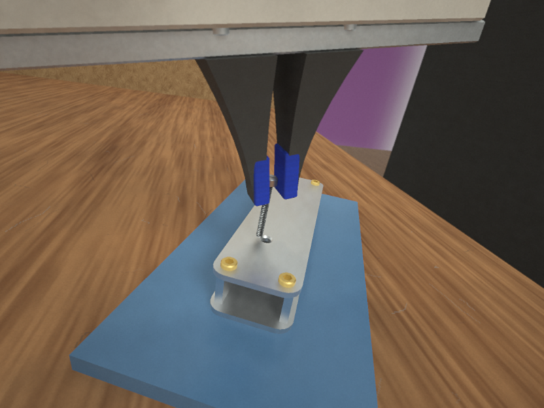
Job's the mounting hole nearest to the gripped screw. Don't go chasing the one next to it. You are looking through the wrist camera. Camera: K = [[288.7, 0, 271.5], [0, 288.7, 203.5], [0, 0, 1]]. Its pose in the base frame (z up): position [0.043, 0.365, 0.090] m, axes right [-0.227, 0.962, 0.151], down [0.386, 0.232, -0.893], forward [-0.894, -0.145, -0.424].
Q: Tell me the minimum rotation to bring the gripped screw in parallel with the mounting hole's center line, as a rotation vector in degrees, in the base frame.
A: [2, -2, 0]

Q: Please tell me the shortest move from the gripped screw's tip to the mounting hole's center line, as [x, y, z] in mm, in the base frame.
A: [-1.2, 3.0, 0.0]

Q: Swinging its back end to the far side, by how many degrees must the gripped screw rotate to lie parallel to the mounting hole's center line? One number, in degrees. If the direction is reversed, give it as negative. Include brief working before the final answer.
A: If it were straight, the gripped screw would be seen about 58° from end-on
It's seen about 56° from end-on
Its back end leans 58 - 56 = 2° to the near side, so its leading end points to the far side
So: 2

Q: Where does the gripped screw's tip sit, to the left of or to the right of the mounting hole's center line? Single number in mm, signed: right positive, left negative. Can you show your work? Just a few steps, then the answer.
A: Leading end at (259, 235), mounting hole at (266, 239)
Gap along the axis ≈ 1.5 mm
Pushed straight in, it lands at (258, 239)
Its miss has a component of 7.5 px left
Scale that way ≈ 2.41 px/mm
Offset = 7.5 / 2.41 = 3.1 mm
So: -3.1
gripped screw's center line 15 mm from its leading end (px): (265, 204)
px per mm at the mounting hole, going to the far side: 1.3
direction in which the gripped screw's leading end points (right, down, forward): [-0.18, 0.87, 0.45]
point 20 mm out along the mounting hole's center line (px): (273, 195)
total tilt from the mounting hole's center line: 3°
